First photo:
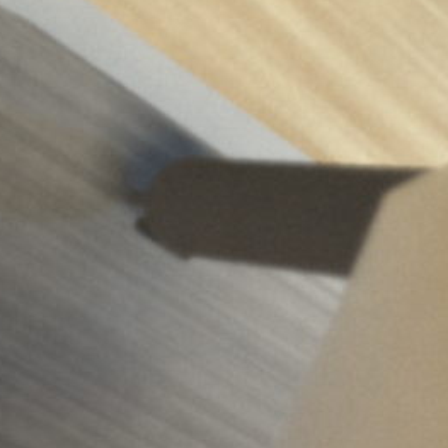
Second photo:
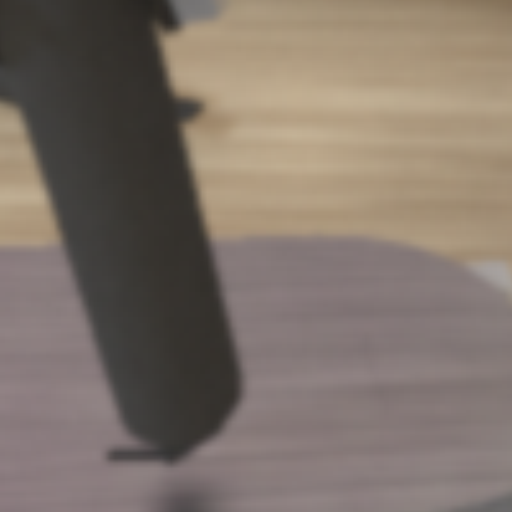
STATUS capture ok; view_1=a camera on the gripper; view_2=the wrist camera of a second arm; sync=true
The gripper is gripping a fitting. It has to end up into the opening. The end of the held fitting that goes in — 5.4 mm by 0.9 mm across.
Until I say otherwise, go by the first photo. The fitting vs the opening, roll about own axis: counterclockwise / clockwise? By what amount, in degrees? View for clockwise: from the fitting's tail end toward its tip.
Counterclockwise, 25°
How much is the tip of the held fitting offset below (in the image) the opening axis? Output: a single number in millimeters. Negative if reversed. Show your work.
Tip at (152, 203), opening at (164, 238)
Gap along the axis ≈ 2.3 mm
Pushed straight in, it lands at (148, 198)
Its miss has a component of 41.5 px toward the top of the picture
Scale that way ≈ 11.11 px/mm
Offset = 41.5 / 11.11 = 3.7 mm
=> -3.7
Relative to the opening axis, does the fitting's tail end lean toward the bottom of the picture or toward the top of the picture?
Up
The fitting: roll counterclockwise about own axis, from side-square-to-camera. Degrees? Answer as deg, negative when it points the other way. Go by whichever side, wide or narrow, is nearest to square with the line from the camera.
-1
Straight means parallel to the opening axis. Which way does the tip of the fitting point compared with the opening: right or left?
Left
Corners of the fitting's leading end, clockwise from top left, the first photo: (126, 194), (179, 200), (178, 211), (125, 205)
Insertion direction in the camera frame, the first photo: [-0.39, -0.26, 0.88]
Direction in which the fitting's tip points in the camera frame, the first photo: [-0.72, -0.11, 0.68]
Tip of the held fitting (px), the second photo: (194, 444)
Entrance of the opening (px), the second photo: (146, 453)
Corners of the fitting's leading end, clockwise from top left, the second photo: (161, 460), (219, 421), (226, 429), (169, 468)
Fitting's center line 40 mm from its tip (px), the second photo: (89, 74)
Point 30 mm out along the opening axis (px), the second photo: (163, 91)
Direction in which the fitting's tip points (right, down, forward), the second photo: [0.26, 0.56, 0.79]
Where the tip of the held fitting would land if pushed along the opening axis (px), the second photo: (192, 469)
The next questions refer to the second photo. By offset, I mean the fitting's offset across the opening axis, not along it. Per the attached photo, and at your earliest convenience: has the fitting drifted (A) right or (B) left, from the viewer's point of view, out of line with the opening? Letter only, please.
A
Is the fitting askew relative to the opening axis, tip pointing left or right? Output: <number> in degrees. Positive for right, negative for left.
11
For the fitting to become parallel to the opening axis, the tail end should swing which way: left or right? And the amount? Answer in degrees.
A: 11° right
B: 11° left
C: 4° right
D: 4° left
A
